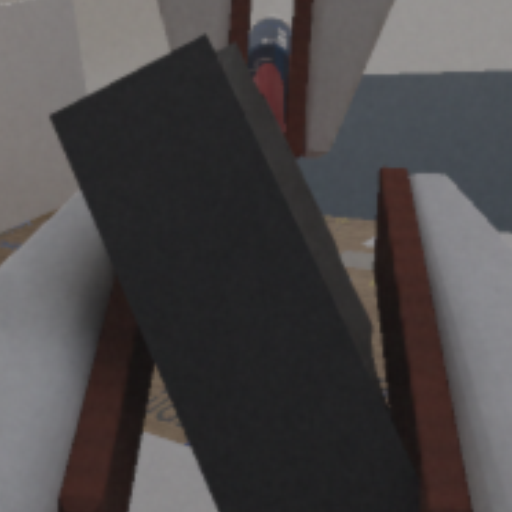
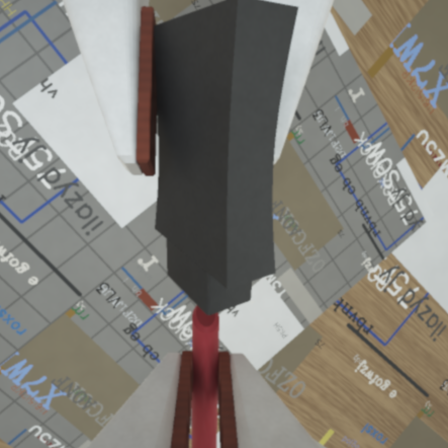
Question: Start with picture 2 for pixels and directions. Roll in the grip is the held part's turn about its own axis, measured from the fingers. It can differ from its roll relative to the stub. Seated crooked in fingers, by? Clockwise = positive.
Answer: -28.9°

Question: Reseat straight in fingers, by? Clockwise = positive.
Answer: +28.9°

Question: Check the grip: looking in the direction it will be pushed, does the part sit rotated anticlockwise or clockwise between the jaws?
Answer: It sits rotated anticlockwise between the jaws.

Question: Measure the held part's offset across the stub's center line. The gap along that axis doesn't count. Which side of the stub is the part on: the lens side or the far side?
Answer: the lens side

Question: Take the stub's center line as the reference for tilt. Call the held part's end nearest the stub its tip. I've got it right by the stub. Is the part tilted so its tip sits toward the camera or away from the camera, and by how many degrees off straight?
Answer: Tip away from the camera, 7.3°

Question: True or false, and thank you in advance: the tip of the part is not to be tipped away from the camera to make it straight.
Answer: True

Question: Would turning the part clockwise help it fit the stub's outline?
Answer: Yes.
